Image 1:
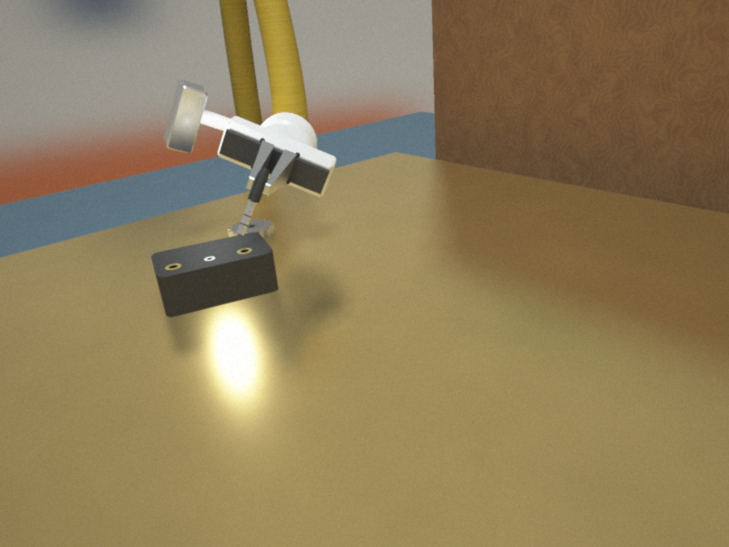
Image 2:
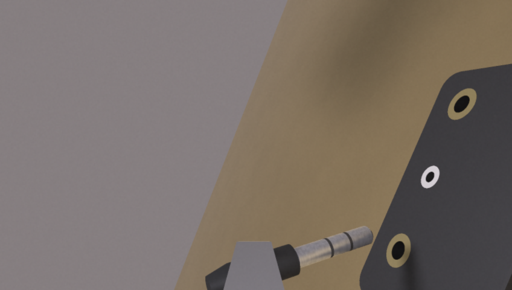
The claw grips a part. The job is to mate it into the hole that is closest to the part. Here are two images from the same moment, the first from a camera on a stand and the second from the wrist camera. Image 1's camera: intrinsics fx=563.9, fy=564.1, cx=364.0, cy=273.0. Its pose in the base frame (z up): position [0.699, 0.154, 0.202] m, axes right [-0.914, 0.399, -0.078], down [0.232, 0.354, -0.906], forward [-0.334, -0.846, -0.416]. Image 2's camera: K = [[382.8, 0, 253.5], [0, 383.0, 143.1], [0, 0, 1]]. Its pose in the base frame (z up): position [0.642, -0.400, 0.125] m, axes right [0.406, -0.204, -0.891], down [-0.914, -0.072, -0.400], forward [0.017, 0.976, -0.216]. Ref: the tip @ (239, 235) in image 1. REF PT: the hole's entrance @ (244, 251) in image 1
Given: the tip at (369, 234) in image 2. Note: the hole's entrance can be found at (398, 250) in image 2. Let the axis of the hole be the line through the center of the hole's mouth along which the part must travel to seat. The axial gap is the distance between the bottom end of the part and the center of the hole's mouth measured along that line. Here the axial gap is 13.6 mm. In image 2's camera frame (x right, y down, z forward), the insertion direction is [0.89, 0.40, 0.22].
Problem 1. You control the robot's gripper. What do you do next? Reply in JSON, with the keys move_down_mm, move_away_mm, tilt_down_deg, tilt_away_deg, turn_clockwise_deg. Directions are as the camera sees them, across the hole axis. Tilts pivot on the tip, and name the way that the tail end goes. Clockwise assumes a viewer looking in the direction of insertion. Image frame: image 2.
{"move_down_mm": 1.2, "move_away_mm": 0.8, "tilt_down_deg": -34, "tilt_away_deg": 9, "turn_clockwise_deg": 0}

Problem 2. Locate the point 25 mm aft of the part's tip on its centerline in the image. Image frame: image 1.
(251, 206)

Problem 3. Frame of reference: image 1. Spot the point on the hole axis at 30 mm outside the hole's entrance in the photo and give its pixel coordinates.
(238, 216)

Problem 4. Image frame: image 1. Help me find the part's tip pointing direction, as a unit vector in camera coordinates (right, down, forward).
[-0.36, 0.93, 0.01]

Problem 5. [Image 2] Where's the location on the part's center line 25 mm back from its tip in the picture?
(306, 254)

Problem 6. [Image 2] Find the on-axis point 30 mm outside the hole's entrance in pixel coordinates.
(326, 220)

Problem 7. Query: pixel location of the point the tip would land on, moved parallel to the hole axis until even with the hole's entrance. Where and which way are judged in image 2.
(400, 247)

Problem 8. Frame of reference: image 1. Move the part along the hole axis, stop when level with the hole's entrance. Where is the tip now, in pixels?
(242, 251)
